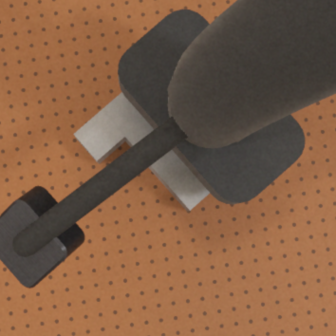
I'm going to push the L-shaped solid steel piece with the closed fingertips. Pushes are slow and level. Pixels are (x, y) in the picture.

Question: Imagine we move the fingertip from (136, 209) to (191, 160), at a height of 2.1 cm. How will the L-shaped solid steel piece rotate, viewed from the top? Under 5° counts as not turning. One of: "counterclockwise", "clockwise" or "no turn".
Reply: counterclockwise
